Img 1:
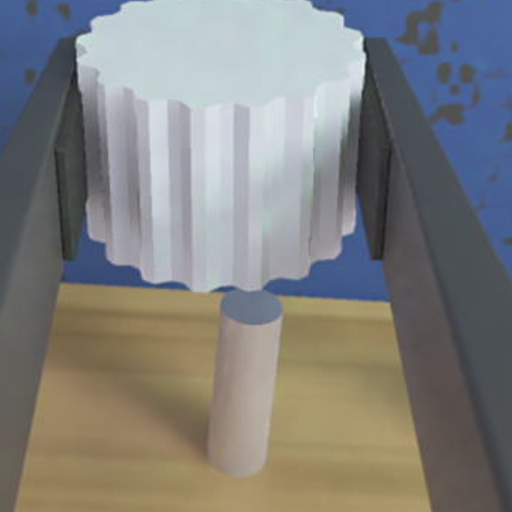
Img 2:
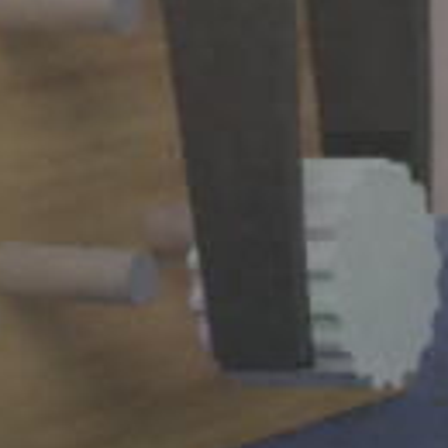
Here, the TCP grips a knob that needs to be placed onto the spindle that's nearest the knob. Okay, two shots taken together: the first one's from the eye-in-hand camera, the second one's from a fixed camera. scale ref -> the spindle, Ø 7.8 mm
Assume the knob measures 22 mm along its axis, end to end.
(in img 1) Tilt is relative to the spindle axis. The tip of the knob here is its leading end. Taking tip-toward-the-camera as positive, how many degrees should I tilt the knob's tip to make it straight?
1.5 degrees
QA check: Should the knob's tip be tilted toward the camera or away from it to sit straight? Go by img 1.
The tip should be tilted 1.5° toward the camera.
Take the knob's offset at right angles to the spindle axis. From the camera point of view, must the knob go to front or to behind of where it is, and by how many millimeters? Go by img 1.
To behind, 2 mm
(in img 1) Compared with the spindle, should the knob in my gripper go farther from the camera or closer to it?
It should go farther from the camera.
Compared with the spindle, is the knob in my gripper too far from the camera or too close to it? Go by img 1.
It's too close to the camera.
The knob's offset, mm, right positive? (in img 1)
-5 mm
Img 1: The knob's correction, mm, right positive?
5 mm
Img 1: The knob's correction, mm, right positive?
5 mm
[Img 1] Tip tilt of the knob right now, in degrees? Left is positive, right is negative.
-4.1°
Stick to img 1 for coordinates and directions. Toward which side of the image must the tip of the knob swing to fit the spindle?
Left
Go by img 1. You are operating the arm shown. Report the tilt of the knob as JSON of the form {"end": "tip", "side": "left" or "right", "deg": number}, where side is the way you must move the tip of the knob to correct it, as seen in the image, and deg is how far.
{"end": "tip", "side": "left", "deg": 4.1}
